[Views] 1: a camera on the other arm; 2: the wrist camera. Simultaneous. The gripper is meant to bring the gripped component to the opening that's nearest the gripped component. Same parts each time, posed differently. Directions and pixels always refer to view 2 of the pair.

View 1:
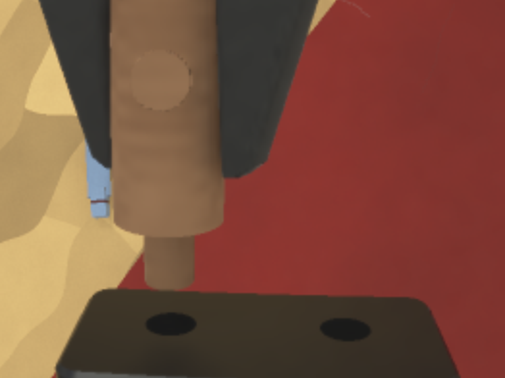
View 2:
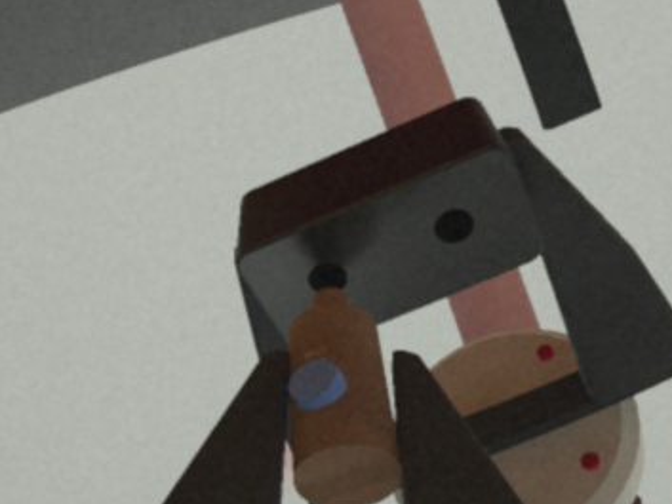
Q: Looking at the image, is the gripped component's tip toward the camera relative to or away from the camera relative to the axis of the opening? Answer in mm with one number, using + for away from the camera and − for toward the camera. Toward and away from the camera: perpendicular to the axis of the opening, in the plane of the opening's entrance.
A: 0
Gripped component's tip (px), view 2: [330, 302]
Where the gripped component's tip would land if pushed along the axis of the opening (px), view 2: [327, 279]
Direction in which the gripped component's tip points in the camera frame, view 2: [-0.11, -0.47, 0.88]

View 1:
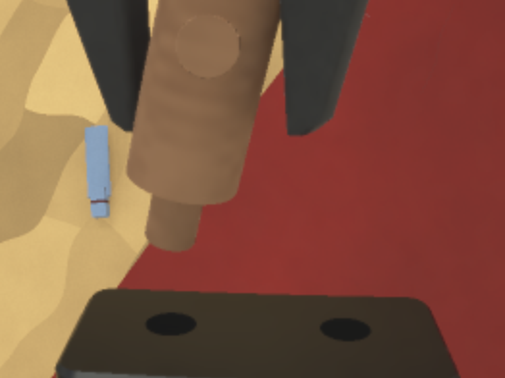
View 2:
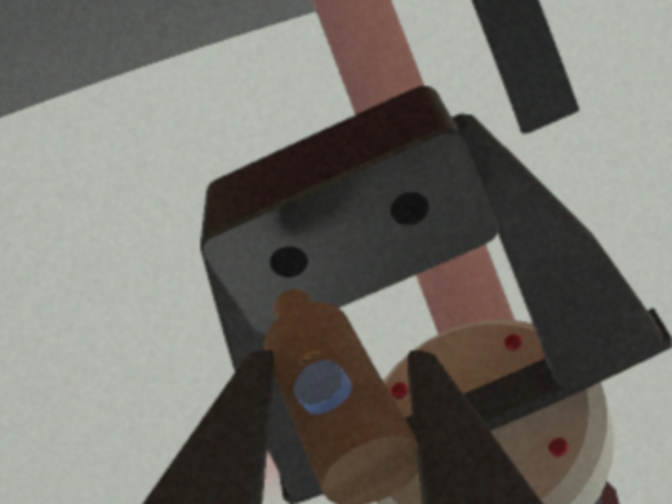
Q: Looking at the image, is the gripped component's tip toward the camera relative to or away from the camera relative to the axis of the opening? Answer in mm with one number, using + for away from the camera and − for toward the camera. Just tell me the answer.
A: 0
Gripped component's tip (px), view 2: [292, 304]
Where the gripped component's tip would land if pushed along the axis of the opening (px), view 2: [288, 262]
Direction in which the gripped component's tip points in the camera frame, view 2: [-0.37, -0.45, 0.81]

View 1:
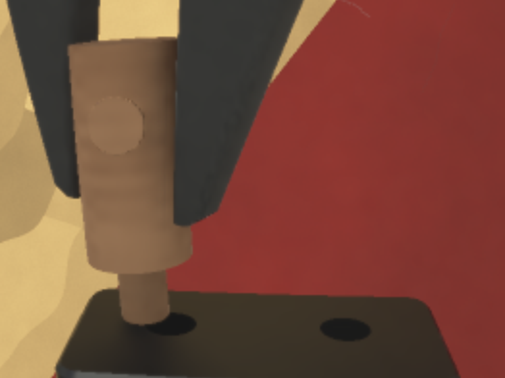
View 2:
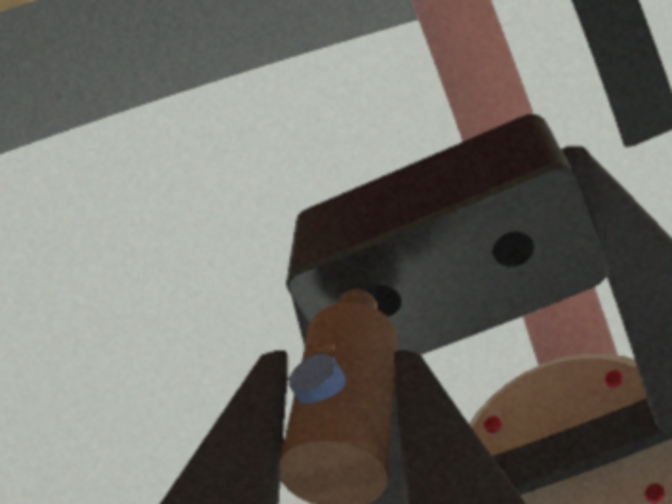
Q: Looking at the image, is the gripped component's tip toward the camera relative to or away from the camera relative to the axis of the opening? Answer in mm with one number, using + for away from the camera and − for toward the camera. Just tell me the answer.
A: 0
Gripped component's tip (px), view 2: [357, 304]
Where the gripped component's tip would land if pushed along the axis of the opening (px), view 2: [357, 302]
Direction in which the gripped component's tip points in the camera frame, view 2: [0.06, -0.45, 0.89]
